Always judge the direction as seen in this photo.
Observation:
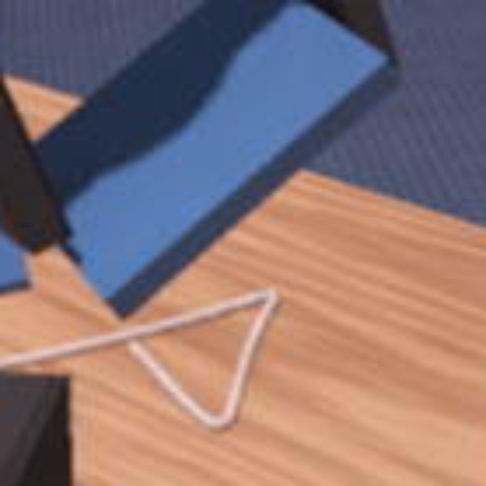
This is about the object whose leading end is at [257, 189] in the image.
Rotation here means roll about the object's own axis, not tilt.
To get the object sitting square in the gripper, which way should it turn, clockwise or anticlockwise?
clockwise
